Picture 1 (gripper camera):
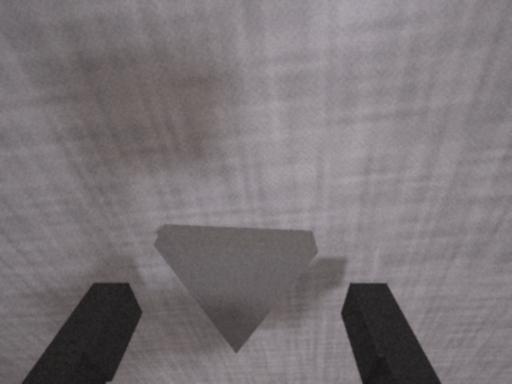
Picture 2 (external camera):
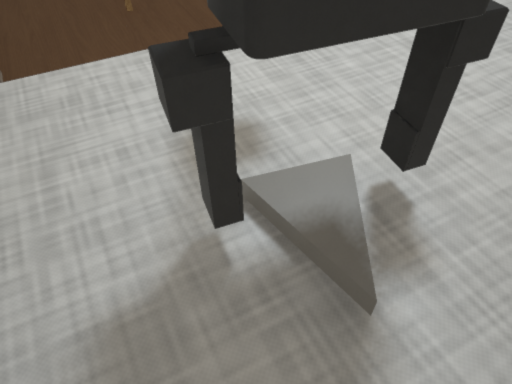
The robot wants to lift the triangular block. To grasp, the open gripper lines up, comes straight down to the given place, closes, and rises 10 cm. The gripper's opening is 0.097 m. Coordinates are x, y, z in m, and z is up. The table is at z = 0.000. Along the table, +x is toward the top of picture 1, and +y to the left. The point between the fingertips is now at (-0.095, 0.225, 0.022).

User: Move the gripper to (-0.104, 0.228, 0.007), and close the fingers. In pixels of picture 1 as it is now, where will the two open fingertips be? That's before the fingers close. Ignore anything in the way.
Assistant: (148, 282) and (326, 282)

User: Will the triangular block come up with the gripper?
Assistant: Yes

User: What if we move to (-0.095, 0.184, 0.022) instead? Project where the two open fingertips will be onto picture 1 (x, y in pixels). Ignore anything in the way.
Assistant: (224, 298) and (434, 299)

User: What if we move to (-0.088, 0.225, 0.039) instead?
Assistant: (111, 326) and (362, 328)

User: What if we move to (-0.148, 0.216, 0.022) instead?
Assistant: (176, 352) and (342, 354)
